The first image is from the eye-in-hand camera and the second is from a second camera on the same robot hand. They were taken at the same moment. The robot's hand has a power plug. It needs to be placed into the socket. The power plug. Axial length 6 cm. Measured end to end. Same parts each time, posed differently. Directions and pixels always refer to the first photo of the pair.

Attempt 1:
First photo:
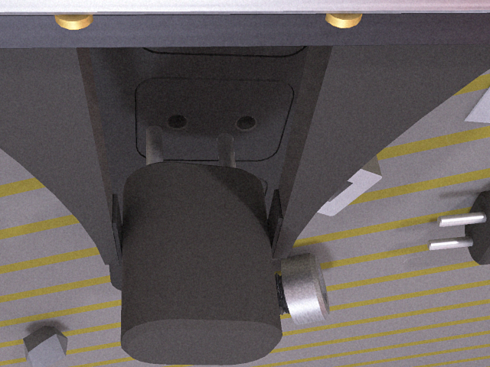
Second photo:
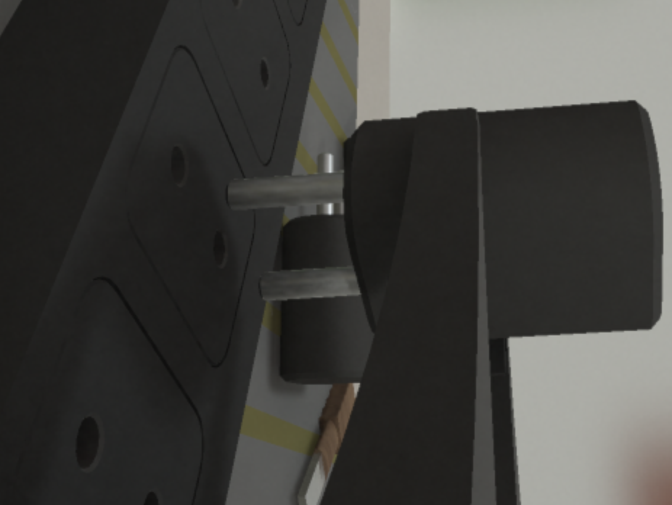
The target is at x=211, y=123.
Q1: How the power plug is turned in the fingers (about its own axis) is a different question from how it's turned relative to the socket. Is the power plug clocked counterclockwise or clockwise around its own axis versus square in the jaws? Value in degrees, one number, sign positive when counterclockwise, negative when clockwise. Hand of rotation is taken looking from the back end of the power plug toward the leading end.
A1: -11
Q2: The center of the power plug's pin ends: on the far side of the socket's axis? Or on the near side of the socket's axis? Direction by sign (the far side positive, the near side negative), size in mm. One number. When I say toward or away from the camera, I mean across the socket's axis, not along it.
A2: -2.6
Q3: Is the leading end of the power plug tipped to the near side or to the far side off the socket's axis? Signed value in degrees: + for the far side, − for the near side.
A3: 0
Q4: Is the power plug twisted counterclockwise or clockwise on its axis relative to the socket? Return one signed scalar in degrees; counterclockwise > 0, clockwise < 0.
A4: -8
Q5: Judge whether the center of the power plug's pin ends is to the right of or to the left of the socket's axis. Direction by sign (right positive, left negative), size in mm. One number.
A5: -6.1
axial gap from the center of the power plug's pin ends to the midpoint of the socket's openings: 5.3 mm

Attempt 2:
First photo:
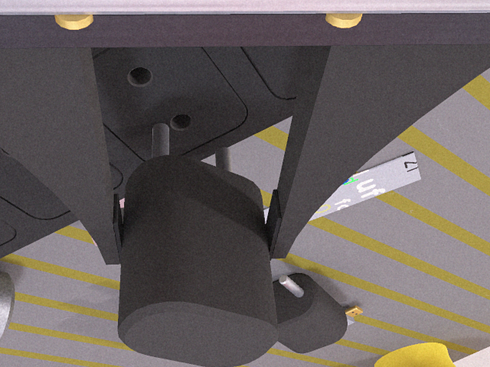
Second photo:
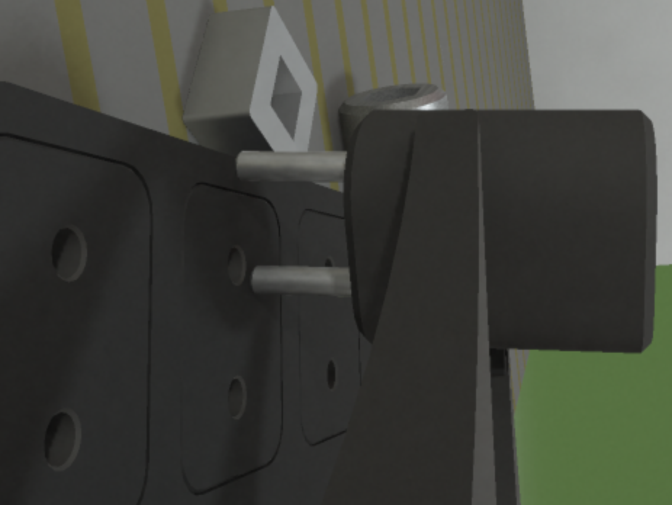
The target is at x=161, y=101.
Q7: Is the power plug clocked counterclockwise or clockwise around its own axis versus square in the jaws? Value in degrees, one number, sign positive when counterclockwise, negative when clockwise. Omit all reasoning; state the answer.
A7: -28
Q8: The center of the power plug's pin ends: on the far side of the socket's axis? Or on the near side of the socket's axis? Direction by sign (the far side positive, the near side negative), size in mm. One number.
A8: 14.3
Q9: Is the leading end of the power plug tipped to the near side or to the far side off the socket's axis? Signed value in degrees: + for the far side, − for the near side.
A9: 3
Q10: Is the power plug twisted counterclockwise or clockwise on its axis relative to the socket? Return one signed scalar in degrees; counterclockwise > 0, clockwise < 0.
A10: 30
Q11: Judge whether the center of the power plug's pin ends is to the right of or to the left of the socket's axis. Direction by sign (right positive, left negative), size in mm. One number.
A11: 6.2
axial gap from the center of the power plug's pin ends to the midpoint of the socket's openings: 1.4 mm

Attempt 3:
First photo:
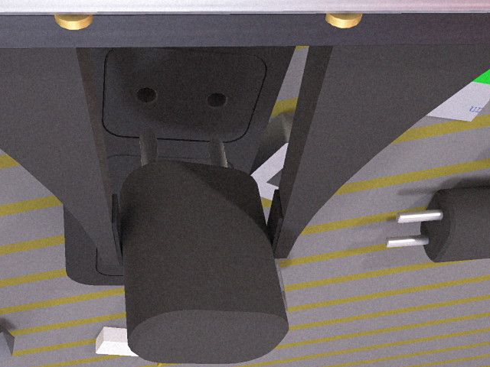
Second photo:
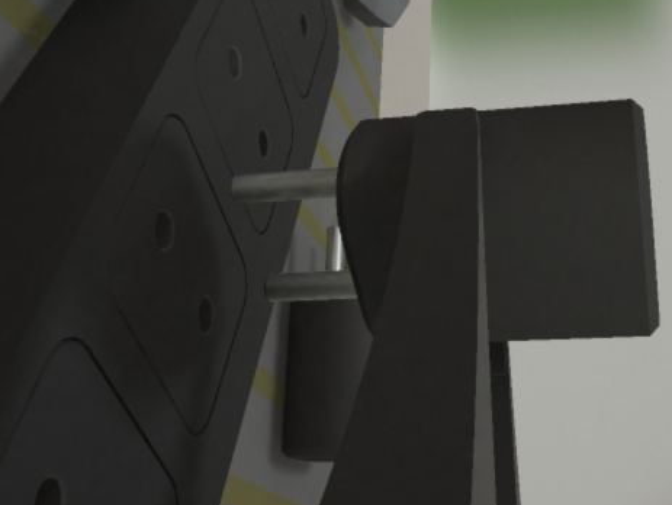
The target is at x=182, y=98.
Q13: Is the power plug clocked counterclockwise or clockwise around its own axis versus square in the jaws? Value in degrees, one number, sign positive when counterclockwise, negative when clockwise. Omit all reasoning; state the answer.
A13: -17
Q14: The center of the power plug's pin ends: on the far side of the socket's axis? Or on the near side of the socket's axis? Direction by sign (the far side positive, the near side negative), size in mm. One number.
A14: 5.9
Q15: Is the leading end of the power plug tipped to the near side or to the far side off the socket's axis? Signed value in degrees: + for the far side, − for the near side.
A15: 2
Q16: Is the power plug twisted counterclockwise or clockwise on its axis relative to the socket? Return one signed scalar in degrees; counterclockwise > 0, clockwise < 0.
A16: -9
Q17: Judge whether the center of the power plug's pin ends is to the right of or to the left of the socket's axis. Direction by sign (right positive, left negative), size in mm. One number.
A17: -0.9
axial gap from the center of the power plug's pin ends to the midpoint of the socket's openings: 8.7 mm

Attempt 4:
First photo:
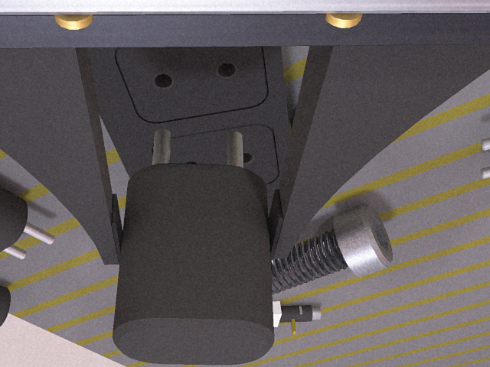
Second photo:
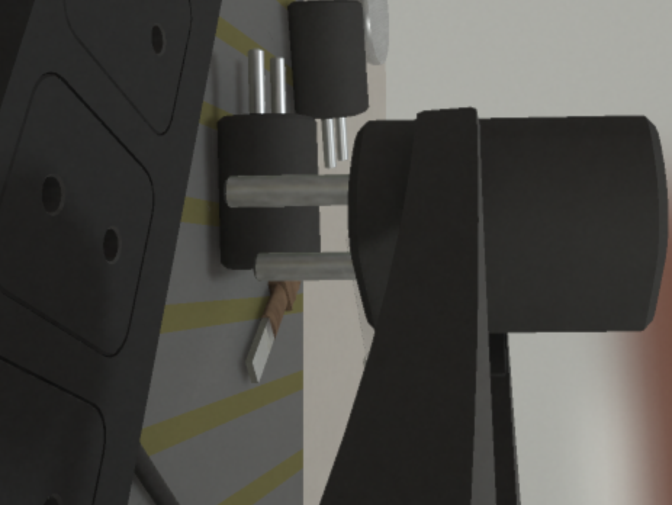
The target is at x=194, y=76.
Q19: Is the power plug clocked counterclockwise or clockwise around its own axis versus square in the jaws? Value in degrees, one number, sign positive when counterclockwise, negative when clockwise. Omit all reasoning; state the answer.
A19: 0
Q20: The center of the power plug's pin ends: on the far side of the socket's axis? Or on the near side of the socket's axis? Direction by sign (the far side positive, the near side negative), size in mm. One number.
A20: -3.0
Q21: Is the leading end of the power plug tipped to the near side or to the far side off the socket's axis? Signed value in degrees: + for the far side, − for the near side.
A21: -1
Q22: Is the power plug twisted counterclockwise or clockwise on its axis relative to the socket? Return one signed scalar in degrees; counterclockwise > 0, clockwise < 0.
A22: -12
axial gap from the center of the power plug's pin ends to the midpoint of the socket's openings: 25.5 mm

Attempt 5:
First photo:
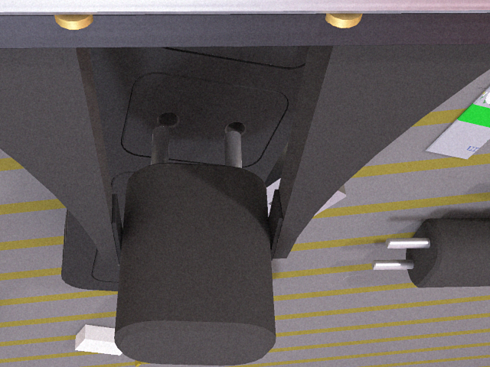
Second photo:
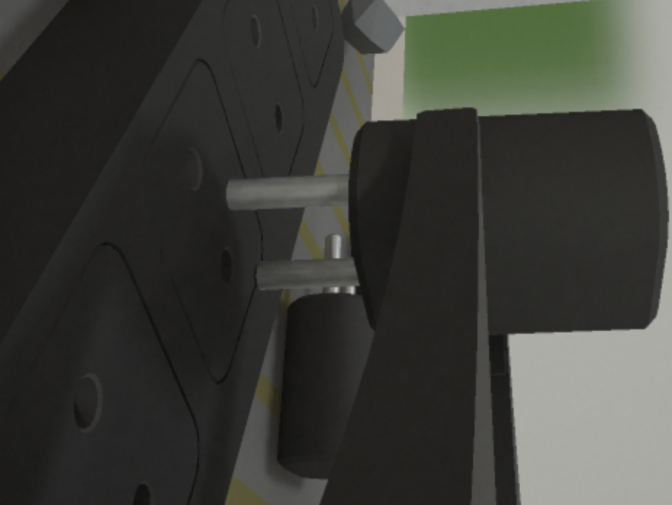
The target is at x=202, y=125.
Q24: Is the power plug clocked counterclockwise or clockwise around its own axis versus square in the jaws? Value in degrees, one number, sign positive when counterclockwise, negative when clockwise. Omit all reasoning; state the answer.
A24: -3
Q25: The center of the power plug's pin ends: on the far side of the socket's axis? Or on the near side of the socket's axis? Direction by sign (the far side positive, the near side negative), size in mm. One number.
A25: -2.4
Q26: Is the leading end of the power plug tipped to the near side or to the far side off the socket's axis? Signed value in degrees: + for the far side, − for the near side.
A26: 0
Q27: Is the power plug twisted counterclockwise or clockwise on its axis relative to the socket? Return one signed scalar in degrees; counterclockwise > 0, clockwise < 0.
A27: 10
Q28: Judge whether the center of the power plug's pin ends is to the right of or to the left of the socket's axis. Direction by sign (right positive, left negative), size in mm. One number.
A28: -1.6
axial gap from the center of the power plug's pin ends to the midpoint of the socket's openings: 4.6 mm
